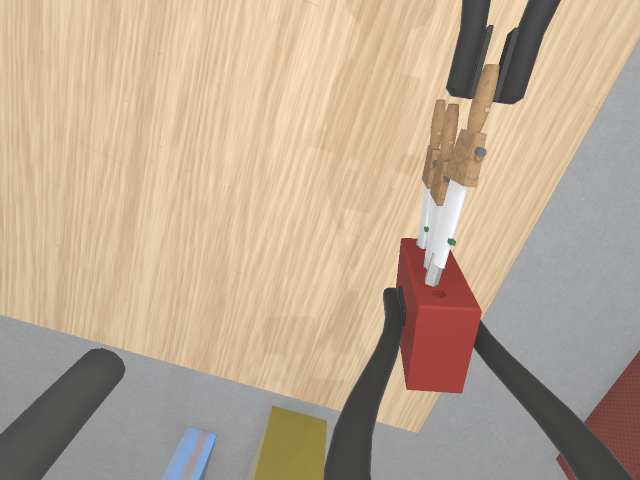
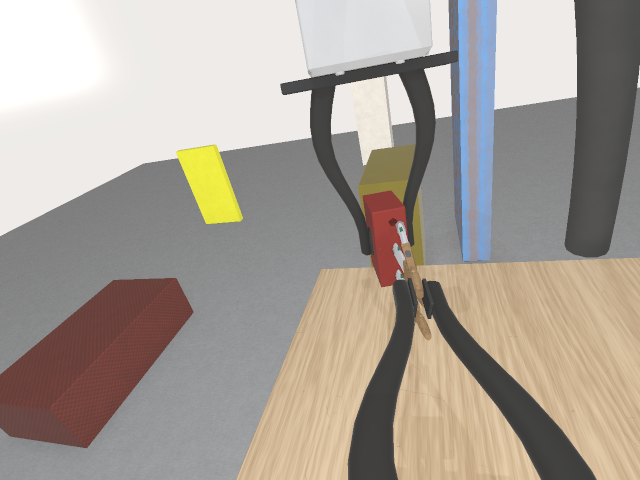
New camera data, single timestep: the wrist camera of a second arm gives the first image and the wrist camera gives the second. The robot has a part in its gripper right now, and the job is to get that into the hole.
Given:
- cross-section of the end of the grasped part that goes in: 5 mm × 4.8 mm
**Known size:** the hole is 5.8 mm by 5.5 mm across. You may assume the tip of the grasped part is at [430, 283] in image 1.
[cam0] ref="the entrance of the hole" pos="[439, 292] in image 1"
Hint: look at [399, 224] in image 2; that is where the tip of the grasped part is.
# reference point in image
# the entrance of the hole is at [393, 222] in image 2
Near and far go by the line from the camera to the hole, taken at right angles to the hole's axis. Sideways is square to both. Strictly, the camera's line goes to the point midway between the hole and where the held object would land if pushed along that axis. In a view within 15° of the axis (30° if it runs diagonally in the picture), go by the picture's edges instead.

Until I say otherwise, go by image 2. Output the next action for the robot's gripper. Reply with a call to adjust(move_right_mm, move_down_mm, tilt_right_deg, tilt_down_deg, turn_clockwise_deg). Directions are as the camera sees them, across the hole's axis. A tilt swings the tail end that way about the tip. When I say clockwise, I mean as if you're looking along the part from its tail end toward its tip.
adjust(-3.4, 0.0, 6, -5, 10)
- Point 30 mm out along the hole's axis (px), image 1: [452, 216]
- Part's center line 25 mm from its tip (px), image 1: [448, 218]
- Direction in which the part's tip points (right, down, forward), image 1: [-0.14, 0.92, 0.37]
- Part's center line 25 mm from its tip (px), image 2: [405, 243]
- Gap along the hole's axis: 3.7 mm
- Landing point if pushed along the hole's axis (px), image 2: [398, 222]
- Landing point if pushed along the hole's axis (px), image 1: [429, 291]
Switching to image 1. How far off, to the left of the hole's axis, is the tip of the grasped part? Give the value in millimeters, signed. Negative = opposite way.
3.4
